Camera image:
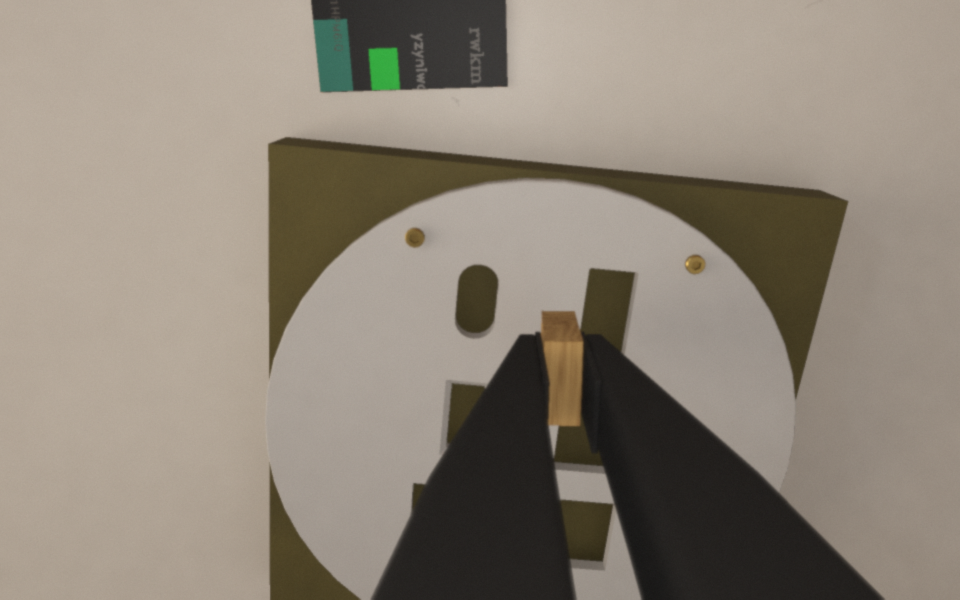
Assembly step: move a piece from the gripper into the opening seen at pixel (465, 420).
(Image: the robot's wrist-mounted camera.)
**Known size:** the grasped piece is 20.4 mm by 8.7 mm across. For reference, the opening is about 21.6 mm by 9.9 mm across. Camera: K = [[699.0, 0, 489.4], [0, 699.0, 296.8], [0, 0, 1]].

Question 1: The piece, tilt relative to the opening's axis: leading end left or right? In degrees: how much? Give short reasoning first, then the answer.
Leading end at [557, 347]
20 mm back along its center line: [560, 373]
If it were straight, that would be at [564, 380]
The difference has a component of 3.5 px left
At about 4.19 px/mm, that's 3.5 / 4.19 = 0.8 mm
Its rear end leans asin(0.8 / 20) = 2° that way, so its leading end points right
=> right, 2 degrees
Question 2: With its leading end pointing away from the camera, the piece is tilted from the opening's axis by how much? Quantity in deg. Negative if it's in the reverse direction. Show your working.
Leading end at [557, 347]
20 mm back along its center line: [560, 373]
If it were straight, that would be at [564, 380]
The difference has a component of 6.6 px toward the camera
At about 3.8 px/mm, that's 6.6 / 3.8 = 1.7 mm
Its rear end leans asin(1.7 / 20) = 5° that way, so its leading end points away from the camera
=> 5
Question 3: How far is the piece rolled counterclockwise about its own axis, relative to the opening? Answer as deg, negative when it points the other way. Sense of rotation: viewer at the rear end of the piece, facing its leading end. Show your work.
Across its leading end, its midline runs from [540, 347] to [573, 348]
Matched to the opening, that would run from [540, 345] to [573, 349]
So it's rolled about 6° counterclockwise
=> 6
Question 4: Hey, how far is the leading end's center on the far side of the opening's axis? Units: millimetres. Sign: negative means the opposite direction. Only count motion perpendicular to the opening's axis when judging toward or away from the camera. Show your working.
Leading end at [557, 347], opening at [465, 420]
Gap along the axis ≈ 12.0 mm
Pushed straight in, it lands at [553, 331]
Its miss has a component of 83.7 px toward the camera
Scale that way ≈ 3.15 px/mm
Offset = 83.7 / 3.15 = 26.6 mm
=> -26.6
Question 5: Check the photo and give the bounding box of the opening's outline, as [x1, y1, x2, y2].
[445, 385, 485, 453]
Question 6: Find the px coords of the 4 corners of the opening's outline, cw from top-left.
[451, 385], [485, 388], [478, 453], [445, 450]
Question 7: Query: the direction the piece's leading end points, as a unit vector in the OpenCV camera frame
[0.05, -0.24, 0.97]
